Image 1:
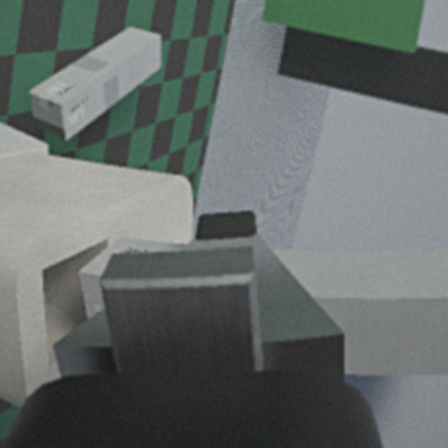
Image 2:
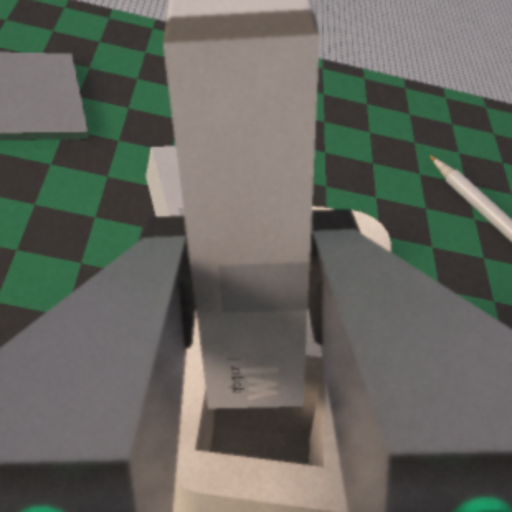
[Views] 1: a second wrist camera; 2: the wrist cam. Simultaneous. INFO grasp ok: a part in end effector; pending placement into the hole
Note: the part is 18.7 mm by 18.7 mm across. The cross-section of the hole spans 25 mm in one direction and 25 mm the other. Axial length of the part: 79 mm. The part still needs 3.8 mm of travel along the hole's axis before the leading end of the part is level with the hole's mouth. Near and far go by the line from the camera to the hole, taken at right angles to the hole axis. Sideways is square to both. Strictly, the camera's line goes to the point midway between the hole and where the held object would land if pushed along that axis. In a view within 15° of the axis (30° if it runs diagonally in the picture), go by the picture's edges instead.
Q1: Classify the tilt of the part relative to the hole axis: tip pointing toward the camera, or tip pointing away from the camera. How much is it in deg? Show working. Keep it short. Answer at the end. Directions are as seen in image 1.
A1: Tip at (104,287)
50 mm back along its center line: (319,310)
If it were straight, that would be at (314,331)
The difference has a component of 1.0 px away from the camera
At about 0.95 px/mm, that's 1.0 / 0.95 = 1.1 mm
Its back end leans asin(1.1 / 50) = 1° that way, so its tip points toward the camera
=> Toward, 1°
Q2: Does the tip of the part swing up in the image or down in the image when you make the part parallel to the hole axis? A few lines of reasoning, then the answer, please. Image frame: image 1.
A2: Tip at (104,287)
50 mm back along its center line: (319,310)
If it were straight, that would be at (314,331)
The difference has a component of 21.7 px up in the image
At about 4.74 px/mm, that's 21.7 / 4.74 = 4.6 mm
Its back end leans asin(4.6 / 50) = 5° that way, so its tip points down in the image
=> Up
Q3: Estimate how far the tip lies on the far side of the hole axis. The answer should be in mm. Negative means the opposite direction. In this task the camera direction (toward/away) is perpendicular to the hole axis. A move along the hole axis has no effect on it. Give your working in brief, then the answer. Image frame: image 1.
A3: Image 1: tip at (104,287), hole at (79,300)
Image 2: tip at (254,369), hole at (264,401)
Let g be the gap along the axis, d the offset away from image 1's camera, and s the offset downward in image 1
s ≈ -4.8 mm
In image 1 it looks 4.6 mm out along the axis: 0.84 g + 0.55 d + 0.01 s = 4.6
In image 2 it looks -2.7 mm across the axis (right is positive): 0.52 d + 0.86 s = -2.7
Solving: g = 3.7 mm, d = 2.7 mm
=> 2.7
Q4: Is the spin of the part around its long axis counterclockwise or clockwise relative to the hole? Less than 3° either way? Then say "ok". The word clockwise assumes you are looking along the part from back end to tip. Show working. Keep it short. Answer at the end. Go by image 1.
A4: Across its tip, its midline runs from (98,255) to (109,317)
Matched to the hole, that would run from (100,253) to (107,320)
So it's rolled about 8° counterclockwise
=> Counterclockwise
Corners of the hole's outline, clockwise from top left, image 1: (41,269), (108,238), (110,325), (49,366)
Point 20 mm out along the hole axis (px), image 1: (154,322)
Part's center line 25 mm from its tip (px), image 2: (250,287)
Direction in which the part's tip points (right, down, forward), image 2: [0.06, 0.74, 0.67]
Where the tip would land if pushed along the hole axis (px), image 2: (253,379)
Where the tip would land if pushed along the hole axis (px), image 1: (90,283)
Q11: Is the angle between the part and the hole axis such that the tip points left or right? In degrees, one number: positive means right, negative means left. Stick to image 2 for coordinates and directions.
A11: 4
